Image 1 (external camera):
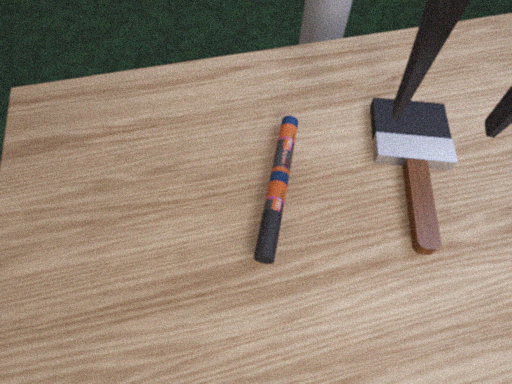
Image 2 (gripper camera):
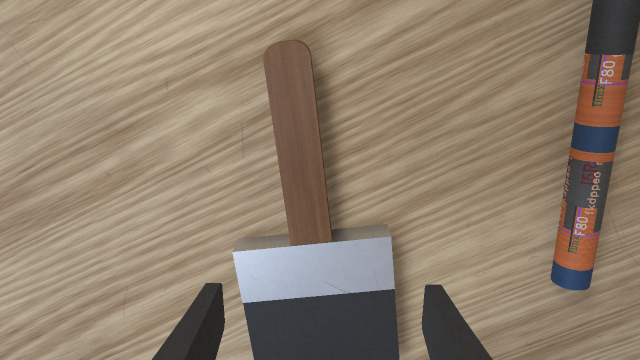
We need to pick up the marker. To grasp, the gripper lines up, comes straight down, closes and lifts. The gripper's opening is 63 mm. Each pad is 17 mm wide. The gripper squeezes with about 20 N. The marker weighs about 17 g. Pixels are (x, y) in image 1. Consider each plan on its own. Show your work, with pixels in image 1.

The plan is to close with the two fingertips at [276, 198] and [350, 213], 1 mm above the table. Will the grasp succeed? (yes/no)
Way in: a finger hits the marker at [278, 182].
Answer: no

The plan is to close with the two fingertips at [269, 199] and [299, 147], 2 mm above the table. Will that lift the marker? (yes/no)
Way in: a finger hits the marker at [276, 194].
Answer: no

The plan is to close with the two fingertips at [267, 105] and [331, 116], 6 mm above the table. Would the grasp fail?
Way in: clear.
Between the pads: nothing. They close 8 mm to the side of it.
Answer: Yes

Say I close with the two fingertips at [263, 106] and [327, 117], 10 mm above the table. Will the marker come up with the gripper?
Way in: clear.
Between the pads: nothing. They close 2 mm to the side of it.
Answer: No
